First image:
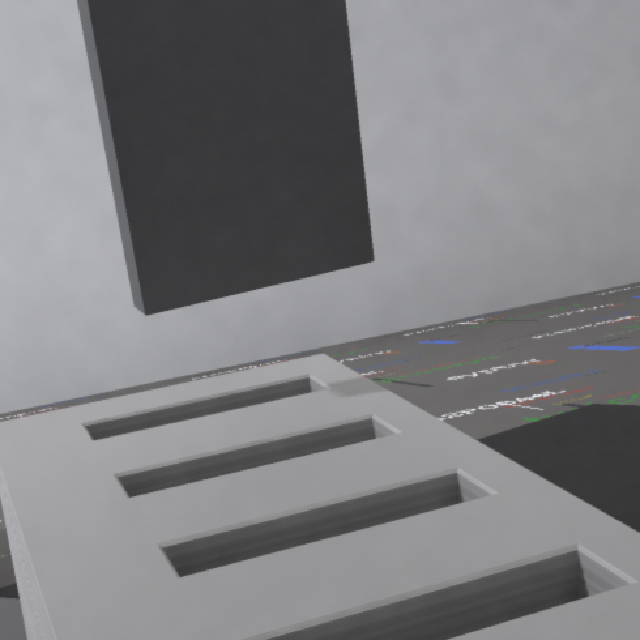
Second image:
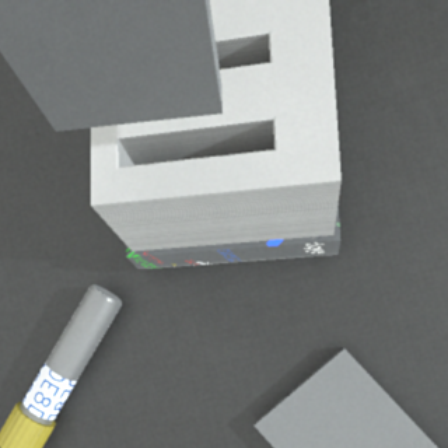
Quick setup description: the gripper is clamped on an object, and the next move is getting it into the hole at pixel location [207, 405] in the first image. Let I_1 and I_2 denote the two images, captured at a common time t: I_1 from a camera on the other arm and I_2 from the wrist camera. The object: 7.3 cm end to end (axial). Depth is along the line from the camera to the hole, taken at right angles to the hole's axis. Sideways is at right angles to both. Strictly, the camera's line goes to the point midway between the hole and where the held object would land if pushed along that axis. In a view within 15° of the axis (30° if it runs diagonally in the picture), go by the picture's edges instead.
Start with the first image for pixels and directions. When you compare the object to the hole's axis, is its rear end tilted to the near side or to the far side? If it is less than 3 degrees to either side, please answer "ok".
ok
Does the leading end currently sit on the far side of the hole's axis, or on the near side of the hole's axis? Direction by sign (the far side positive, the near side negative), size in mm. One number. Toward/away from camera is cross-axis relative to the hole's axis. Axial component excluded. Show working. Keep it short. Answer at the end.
The first image: leading end at x=255, y=284, hole at x=207, y=405
The second image: leading end at x=137, y=108, hole at x=193, y=143
Let g be the gap along the axis, d the offset away from the first image's camera, and s the offset to the right in the first image
s ≈ 9.3 mm
In the first image it looks 17.2 mm out along the axis: 0.94 g + 0.34 d - 0.01 s = 17.2
In the second image it looks 11.3 mm out along the axis: 0.44 g - 0.73 d + 0.52 s = 11.3
Solving: g = 17.7 mm, d = 1.8 mm
=> 1.8
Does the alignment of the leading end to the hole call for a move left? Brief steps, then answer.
Leading end at x=255, y=284, hole at x=207, y=405
Gap along the axis ≈ 17.7 mm
Pushed straight in, it lands at x=266, y=394
Its miss has a component of 60.1 px right
Scale that way ≈ 6.47 px/mm
Offset = 60.1 / 6.47 = 9.3 mm
=> yes
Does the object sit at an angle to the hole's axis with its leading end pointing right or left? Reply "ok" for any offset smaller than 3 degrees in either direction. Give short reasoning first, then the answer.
Leading end at x=255, y=284
30 mm back along its center line: x=225, y=80
If it were straight, that would be at x=234, y=78
The difference has a component of 9.3 px left
At about 7.08 px/mm, that's 9.3 / 7.08 = 1.3 mm
Its rear end leans asin(1.3 / 30) = 2° that way, so its leading end points right
=> ok
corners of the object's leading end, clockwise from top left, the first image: x=134, y=307, x=354, y=255, x=374, y=261, x=145, y=316
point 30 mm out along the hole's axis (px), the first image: x=184, y=212
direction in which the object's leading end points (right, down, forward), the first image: [0.16, 0.94, 0.29]
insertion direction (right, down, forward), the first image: [0.12, 0.95, 0.28]
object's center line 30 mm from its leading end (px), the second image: x=103, y=26
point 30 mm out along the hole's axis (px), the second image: x=169, y=77
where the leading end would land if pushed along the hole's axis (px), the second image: x=154, y=143
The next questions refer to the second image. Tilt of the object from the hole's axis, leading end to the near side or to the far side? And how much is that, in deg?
far side, 1 degree
